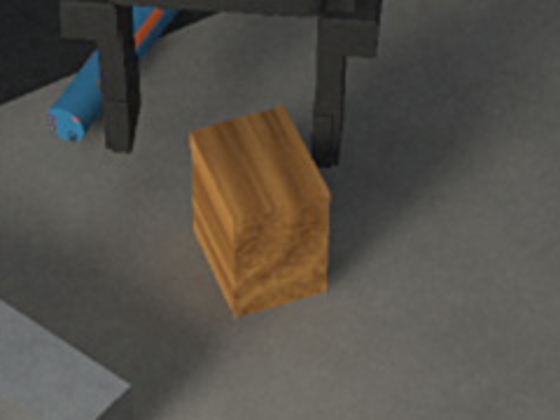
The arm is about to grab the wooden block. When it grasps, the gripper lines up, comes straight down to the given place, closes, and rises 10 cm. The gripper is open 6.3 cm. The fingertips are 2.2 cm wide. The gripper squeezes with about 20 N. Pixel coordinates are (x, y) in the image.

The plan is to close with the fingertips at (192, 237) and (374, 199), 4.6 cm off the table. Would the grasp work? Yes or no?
Yes
